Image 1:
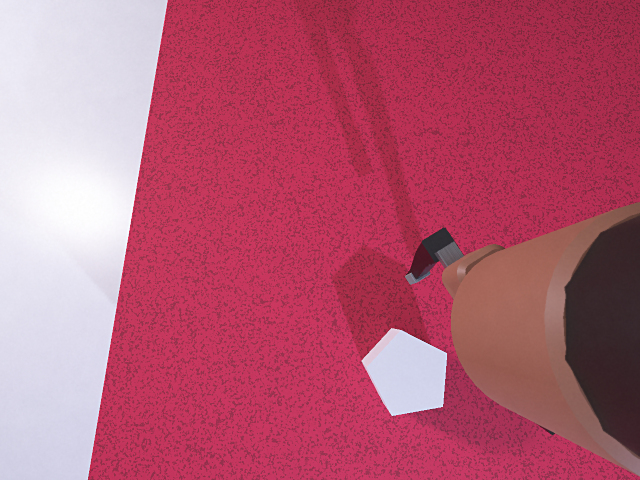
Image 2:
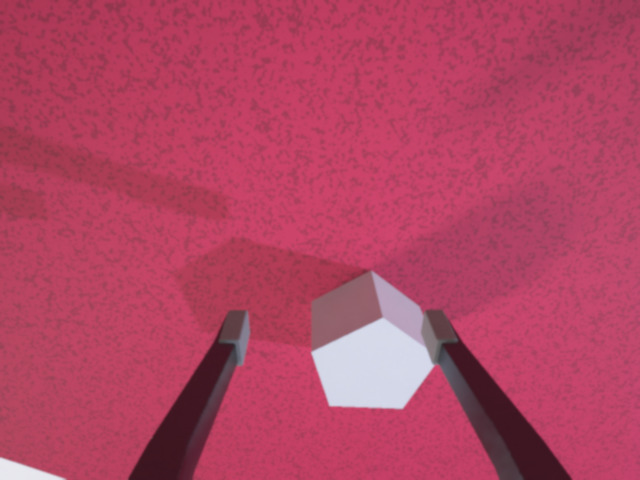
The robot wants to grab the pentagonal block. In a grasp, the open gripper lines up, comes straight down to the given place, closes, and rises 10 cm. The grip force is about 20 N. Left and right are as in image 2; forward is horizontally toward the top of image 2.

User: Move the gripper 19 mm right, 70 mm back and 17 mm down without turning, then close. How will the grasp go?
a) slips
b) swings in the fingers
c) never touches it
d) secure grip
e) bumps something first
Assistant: d

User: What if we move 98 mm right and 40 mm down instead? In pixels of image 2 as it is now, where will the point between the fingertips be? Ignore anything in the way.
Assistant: (516, 271)

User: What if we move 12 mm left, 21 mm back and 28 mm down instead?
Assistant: (310, 317)

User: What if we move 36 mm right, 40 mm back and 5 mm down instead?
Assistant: (405, 377)

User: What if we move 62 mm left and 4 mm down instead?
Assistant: (197, 317)

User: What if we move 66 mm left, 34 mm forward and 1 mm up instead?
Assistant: (169, 256)

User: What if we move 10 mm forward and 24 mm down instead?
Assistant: (333, 273)
